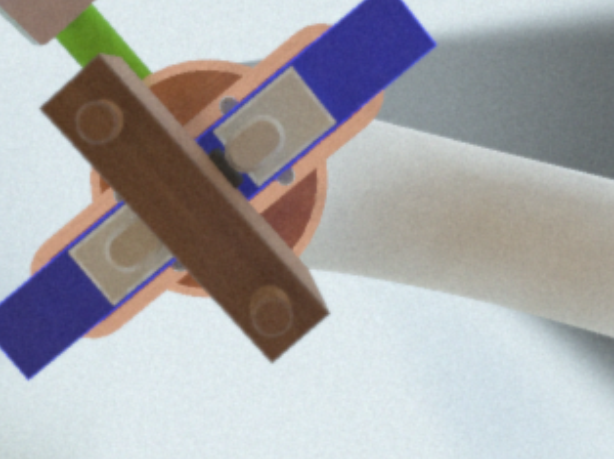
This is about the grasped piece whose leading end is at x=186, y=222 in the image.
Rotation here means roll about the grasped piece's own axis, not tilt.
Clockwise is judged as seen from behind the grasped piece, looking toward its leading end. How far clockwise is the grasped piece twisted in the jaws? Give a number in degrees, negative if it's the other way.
2
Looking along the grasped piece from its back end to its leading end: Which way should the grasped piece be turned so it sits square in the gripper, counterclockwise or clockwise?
Counterclockwise
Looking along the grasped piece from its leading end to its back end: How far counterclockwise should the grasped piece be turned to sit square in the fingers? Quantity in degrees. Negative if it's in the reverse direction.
-2
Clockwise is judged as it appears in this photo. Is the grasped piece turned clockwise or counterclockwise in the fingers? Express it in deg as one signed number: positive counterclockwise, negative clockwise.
2
